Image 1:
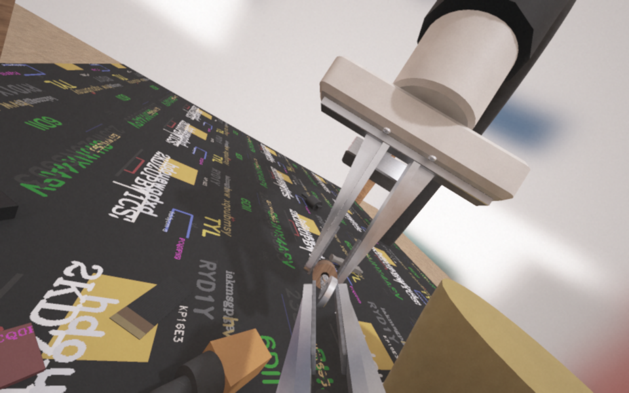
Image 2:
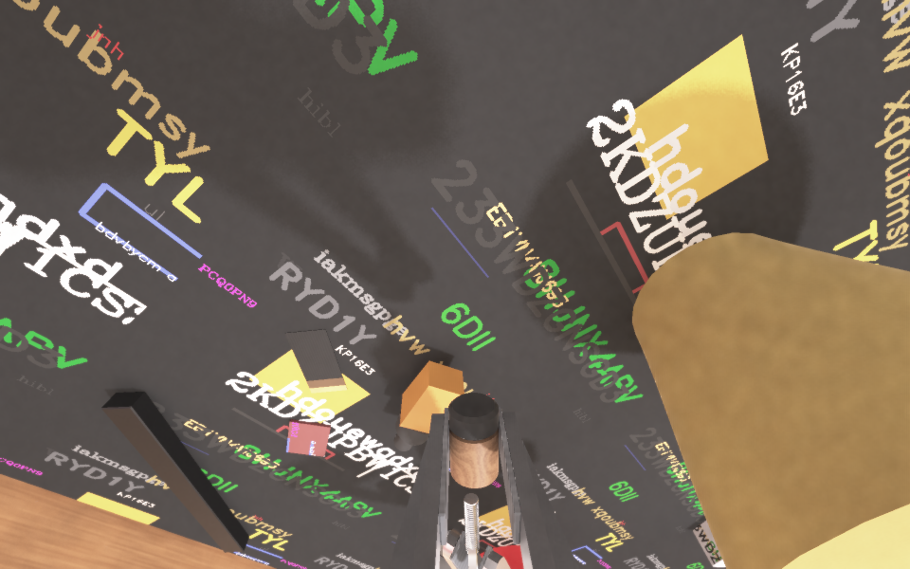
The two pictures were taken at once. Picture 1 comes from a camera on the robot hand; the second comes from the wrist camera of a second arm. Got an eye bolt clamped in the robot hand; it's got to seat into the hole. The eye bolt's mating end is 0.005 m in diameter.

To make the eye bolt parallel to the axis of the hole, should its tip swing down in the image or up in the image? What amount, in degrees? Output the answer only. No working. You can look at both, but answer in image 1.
0°

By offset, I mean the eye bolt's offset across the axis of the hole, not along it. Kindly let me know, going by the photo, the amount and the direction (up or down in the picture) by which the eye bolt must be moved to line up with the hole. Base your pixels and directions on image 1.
Down, 1.2 mm

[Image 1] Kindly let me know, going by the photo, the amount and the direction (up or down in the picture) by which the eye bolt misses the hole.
Up, 1.2 mm
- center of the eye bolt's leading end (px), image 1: [324, 278]
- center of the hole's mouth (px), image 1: [324, 276]
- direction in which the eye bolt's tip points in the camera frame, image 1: [0.01, 0.11, 0.99]
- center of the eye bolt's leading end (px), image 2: [471, 498]
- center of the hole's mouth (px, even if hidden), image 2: [474, 468]
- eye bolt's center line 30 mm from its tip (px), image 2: [472, 567]
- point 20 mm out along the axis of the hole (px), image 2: [475, 517]
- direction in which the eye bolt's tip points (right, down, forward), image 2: [-0.03, -0.97, -0.24]
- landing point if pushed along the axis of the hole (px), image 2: [470, 470]
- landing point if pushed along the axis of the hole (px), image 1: [323, 274]

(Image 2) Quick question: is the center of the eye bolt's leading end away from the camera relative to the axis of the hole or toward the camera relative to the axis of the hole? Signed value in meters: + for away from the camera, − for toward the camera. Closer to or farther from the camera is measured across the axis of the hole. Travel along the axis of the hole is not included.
-0.0007

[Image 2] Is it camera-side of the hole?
Yes.
